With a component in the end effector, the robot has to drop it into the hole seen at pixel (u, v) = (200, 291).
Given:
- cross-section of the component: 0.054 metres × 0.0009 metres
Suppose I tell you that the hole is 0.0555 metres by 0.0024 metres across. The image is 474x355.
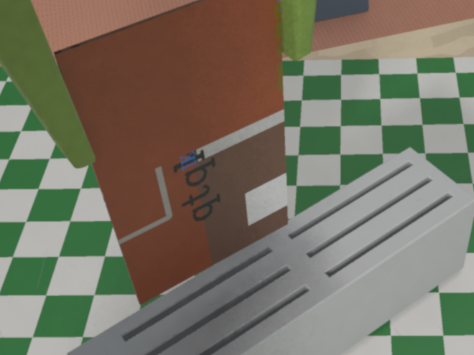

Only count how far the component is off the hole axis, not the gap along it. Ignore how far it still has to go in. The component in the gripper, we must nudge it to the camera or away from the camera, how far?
To the camera, 2 mm.
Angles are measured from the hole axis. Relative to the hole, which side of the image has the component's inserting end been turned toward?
Left
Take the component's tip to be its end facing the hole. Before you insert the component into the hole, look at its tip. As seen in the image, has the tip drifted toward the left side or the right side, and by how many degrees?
The left side, 3.8 degrees
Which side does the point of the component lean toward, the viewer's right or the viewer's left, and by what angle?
The viewer's left, 3.8°
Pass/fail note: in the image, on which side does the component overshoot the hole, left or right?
Right
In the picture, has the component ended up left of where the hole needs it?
No
